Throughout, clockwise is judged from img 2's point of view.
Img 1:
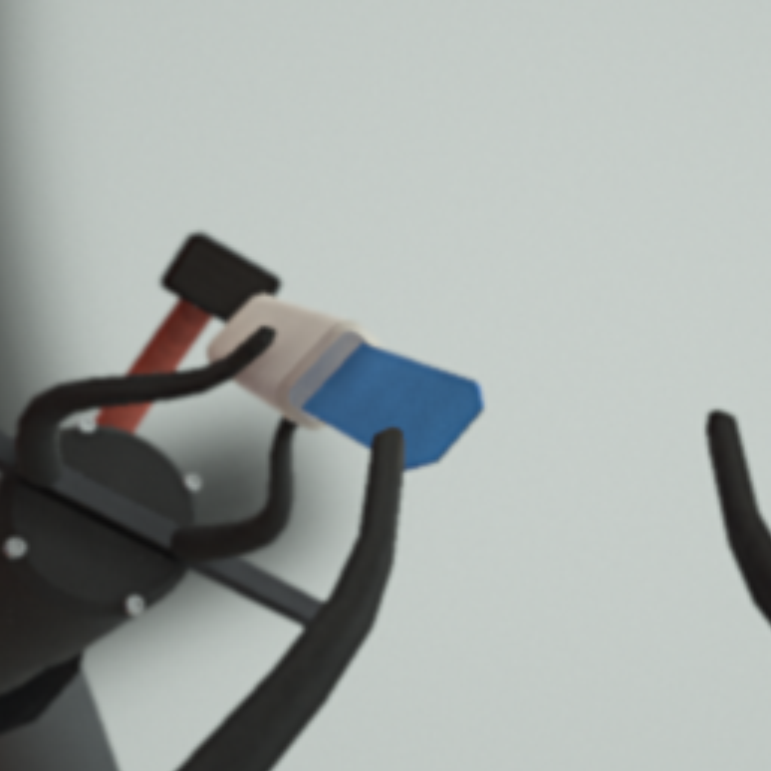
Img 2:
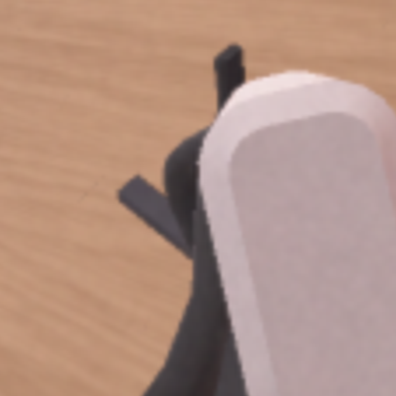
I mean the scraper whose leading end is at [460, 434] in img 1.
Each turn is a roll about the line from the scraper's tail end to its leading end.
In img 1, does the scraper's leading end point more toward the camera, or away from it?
Toward
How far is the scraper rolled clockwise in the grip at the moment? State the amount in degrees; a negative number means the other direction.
-10
